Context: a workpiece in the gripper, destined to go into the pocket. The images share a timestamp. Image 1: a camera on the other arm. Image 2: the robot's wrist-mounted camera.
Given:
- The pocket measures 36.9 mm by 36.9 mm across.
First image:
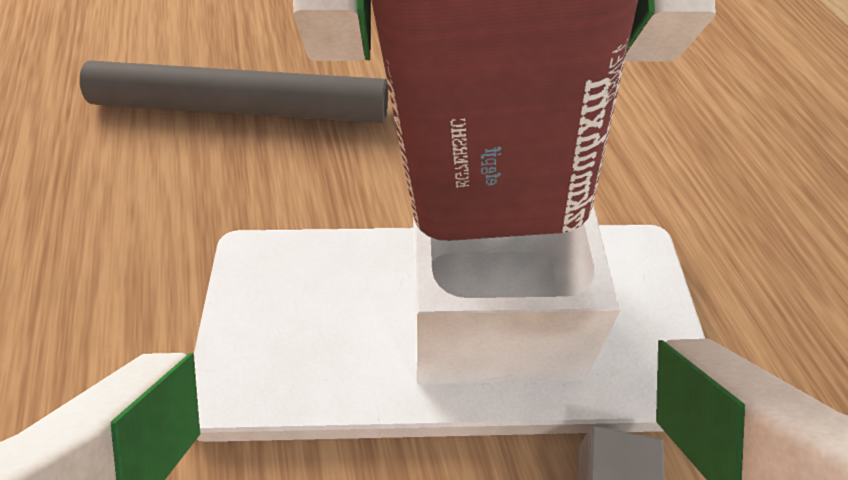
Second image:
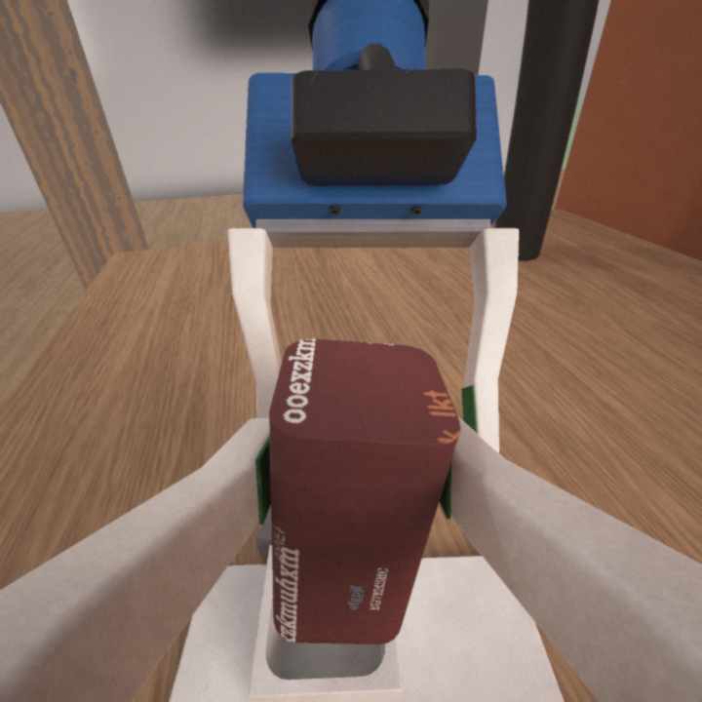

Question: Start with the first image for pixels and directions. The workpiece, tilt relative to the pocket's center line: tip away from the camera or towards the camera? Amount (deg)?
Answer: away, 6 degrees
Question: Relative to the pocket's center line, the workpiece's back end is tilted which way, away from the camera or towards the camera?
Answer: towards
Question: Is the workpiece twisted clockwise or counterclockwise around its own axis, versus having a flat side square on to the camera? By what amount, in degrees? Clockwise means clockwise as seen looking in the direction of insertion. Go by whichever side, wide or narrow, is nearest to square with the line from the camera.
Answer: counterclockwise, 5 degrees
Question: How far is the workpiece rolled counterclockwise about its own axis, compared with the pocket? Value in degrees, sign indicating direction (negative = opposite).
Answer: -1
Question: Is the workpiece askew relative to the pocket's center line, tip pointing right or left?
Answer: right
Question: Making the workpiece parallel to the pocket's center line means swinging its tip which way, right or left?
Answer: left
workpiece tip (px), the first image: [497, 166]
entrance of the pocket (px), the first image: [508, 231]
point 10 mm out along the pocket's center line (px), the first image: [513, 203]
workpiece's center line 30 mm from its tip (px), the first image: [497, 53]
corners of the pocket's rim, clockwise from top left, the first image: [427, 175], [572, 173], [601, 295], [433, 298]
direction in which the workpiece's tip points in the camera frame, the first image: [0.10, 0.54, 0.84]
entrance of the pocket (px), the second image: [326, 607]
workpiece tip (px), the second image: [338, 575]
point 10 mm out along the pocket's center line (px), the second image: [324, 593]
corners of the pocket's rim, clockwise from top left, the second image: [277, 554], [377, 550], [388, 675], [261, 681]
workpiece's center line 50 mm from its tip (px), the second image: [354, 452]
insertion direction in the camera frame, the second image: [0.02, 0.82, 0.57]
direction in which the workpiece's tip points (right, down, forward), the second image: [-0.09, 0.87, 0.49]
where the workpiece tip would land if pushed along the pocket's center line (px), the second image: [341, 607]
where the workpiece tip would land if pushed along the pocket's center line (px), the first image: [487, 230]
